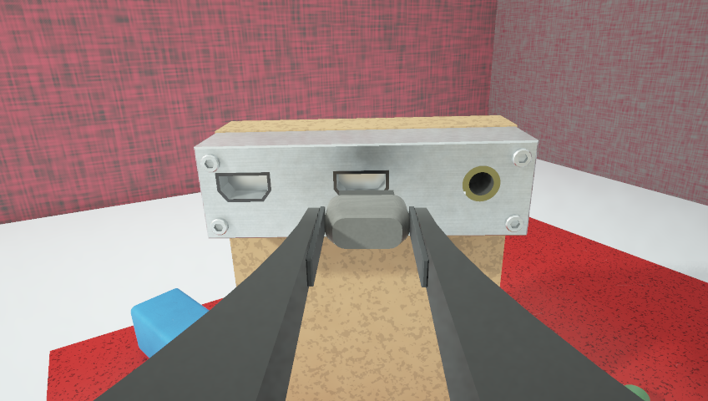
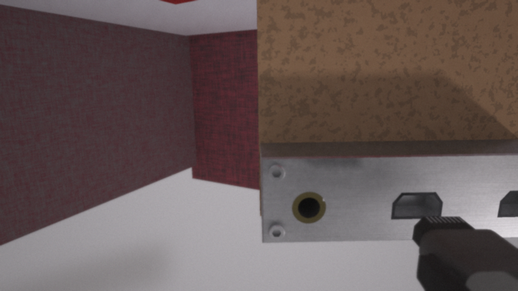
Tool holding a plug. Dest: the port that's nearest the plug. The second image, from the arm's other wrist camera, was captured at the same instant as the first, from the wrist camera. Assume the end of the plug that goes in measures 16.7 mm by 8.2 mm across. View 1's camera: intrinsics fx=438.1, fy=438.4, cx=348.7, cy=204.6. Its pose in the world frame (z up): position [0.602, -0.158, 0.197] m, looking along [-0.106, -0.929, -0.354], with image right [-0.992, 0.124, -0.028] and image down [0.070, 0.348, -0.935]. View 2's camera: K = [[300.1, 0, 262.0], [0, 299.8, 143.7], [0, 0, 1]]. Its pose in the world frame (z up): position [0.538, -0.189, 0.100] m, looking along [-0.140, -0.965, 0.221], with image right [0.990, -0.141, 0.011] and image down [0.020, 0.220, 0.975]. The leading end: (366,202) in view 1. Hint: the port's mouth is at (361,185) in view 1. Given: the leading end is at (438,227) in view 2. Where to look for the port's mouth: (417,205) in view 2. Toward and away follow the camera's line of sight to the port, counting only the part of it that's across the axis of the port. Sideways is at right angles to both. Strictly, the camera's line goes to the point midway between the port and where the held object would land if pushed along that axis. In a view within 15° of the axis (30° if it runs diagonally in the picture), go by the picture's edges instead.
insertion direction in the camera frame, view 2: [-0.02, -0.22, 0.98]
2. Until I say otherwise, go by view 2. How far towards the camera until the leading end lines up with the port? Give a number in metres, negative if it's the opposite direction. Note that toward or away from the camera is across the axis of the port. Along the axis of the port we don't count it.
-0.001
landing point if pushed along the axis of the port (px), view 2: (412,205)
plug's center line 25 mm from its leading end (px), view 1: (367,231)
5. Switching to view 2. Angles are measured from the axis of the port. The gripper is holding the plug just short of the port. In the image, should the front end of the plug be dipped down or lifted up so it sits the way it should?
down
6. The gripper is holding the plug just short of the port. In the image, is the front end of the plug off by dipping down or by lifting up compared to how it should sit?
up
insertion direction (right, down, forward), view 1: [0.04, -0.35, 0.93]
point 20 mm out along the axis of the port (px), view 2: (450,232)
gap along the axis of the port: 0.017 m
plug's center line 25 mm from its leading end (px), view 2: (497,281)
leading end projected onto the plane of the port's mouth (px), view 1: (366,185)
